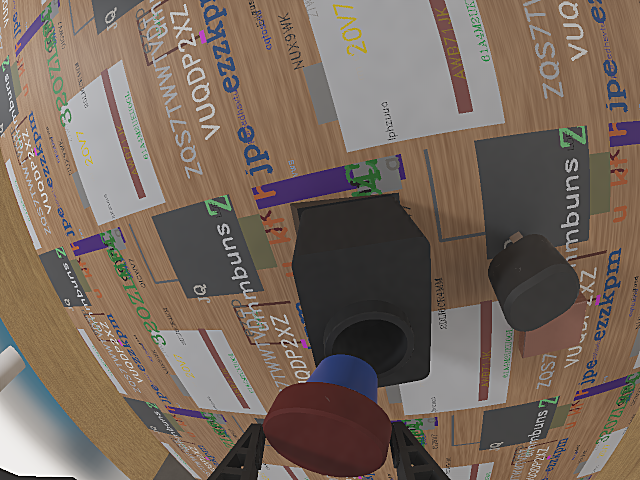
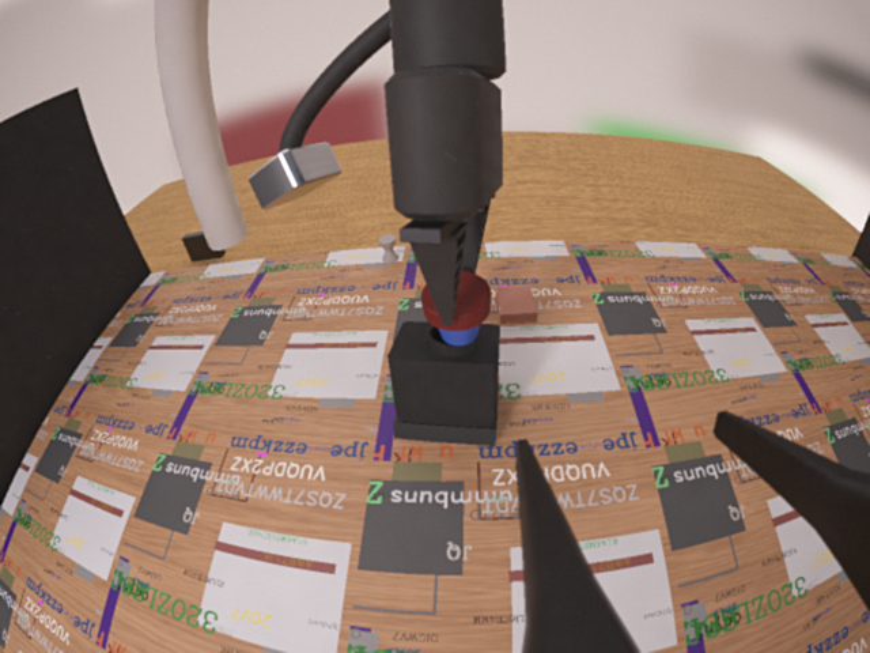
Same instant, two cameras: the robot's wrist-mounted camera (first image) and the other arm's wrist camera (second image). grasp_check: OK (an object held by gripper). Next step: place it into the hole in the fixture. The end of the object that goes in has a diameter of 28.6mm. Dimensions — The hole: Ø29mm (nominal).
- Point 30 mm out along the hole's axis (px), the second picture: [450, 290]
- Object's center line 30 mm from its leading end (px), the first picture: [324, 441]
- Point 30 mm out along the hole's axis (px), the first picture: [380, 411]
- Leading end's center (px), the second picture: [459, 331]
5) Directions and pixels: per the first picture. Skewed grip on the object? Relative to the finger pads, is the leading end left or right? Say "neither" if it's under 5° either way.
Right
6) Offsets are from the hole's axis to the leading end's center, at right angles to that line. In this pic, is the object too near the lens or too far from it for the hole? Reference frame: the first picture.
Too far
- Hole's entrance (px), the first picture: [370, 349]
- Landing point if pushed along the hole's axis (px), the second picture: [459, 340]
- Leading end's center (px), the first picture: [347, 376]
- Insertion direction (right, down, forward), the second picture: [0.05, 0.87, 0.49]
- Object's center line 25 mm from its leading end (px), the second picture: [456, 302]
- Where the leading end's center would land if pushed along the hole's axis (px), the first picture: [346, 365]
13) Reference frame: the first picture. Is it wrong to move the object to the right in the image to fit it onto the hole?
No
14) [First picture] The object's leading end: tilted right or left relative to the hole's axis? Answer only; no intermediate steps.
Right
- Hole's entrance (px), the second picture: [451, 331]
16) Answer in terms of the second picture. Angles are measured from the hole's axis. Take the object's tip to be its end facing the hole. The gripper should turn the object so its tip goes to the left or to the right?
So the tip goes to the left.
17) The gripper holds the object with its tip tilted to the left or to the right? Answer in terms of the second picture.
The tip is tilted to the right.
